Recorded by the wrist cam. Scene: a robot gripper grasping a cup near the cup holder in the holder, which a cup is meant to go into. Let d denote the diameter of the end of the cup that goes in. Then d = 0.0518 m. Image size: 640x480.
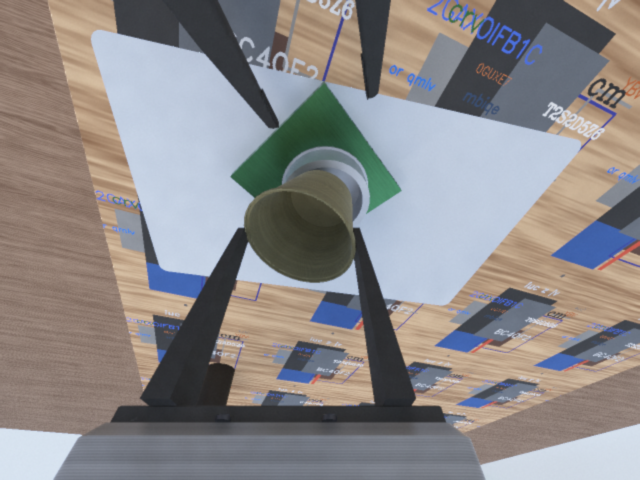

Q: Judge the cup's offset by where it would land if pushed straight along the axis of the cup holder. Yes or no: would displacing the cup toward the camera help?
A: No
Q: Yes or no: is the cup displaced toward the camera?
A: Yes
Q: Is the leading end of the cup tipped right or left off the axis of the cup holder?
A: right
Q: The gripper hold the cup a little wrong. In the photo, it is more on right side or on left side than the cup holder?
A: Left side
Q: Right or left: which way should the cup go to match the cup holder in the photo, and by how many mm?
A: Right, 3.9 mm
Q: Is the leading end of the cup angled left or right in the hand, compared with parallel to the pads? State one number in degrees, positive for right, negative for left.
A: 16.1
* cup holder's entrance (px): (325, 203)
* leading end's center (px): (320, 200)
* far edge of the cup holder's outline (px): (325, 232)
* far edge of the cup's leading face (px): (321, 226)
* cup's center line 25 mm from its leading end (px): (311, 217)
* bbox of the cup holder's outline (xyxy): [288, 167, 362, 232]
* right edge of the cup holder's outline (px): (362, 202)
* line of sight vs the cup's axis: 33.8°
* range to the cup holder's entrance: 21.2 cm
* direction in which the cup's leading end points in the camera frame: [0.28, -0.61, 0.74]
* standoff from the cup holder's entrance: 7.3 mm
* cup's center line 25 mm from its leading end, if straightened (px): (320, 218)
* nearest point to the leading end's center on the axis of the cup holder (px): (325, 207)
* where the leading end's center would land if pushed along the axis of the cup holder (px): (320, 196)
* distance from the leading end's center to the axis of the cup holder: 7.7 mm
